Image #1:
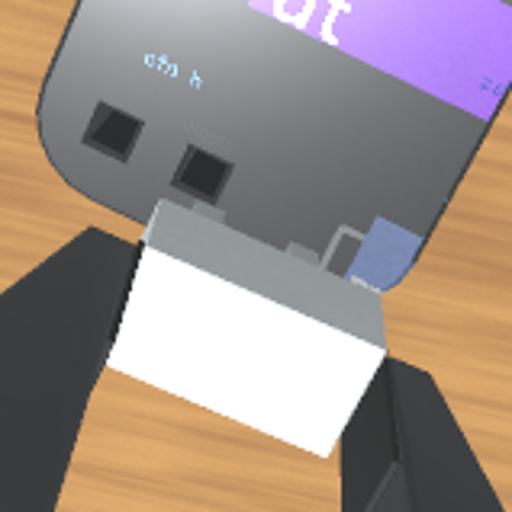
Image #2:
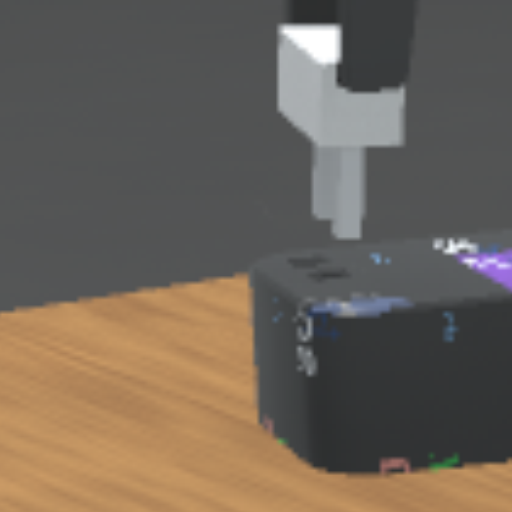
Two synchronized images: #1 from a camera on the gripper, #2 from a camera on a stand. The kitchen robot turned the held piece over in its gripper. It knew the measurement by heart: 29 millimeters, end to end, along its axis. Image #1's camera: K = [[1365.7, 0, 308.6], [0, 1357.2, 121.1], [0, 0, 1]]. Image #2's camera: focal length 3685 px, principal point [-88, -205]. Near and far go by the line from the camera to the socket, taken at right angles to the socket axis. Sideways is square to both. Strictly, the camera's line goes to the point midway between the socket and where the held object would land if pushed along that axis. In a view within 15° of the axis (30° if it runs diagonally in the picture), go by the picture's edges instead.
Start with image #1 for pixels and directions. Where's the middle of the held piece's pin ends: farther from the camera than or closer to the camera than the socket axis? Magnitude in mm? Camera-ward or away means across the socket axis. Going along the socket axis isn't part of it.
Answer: 0.1 mm farther
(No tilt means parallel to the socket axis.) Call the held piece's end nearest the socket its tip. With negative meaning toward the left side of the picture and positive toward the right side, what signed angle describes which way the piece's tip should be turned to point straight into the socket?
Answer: +6°
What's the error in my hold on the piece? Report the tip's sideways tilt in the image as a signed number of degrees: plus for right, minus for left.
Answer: -6°
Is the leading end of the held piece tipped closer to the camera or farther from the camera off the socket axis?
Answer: farther
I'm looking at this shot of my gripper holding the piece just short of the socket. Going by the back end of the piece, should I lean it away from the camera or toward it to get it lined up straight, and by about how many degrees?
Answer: Away from the camera, 3°
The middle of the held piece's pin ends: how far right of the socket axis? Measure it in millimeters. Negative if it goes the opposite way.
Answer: 14.6
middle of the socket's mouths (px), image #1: [157, 153]
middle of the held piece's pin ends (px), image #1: [251, 239]
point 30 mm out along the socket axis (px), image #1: [91, 251]
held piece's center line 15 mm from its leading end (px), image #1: [245, 294]
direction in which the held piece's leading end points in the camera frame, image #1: [0.00, -0.30, 0.95]
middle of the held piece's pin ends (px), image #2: [336, 225]
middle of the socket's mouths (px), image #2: [318, 267]
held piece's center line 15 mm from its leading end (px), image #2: [338, 132]
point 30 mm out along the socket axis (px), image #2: [307, 81]
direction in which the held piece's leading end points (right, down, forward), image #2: [-0.01, 0.99, 0.15]
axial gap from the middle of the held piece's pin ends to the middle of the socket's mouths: 9.3 mm
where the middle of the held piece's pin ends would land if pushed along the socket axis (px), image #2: [340, 284]
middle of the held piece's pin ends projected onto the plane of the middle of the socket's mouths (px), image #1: [263, 210]
